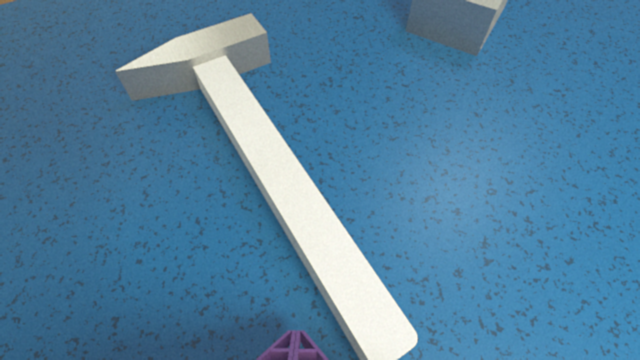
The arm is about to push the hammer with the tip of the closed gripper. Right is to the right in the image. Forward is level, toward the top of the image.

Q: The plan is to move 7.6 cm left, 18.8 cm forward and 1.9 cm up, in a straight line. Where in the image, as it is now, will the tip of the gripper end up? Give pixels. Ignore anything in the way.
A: [190, 30]

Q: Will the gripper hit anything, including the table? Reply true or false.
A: false
